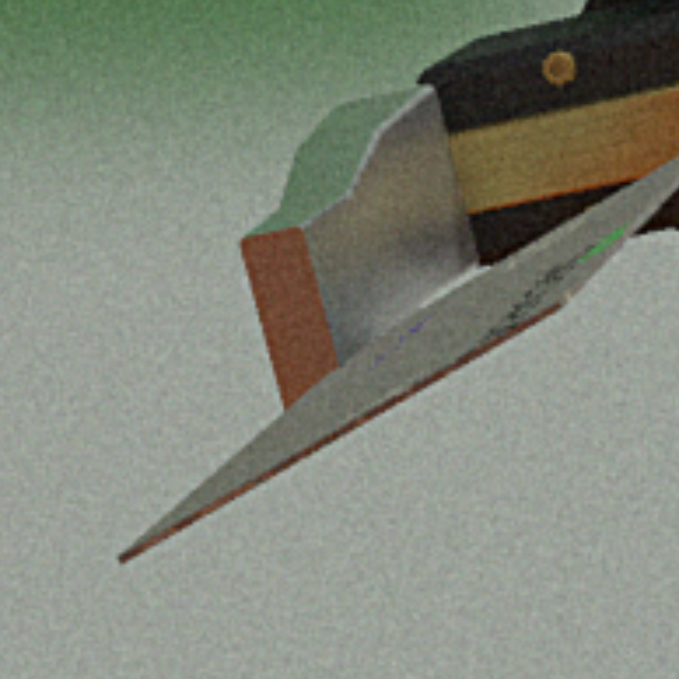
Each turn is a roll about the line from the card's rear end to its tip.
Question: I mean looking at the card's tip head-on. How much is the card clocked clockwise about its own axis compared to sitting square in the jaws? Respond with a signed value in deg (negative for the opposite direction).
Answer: -18
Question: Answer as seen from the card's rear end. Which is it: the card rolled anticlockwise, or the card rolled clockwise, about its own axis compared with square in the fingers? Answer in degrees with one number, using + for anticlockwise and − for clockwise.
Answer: -18
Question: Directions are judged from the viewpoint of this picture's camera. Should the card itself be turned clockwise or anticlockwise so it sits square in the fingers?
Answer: clockwise
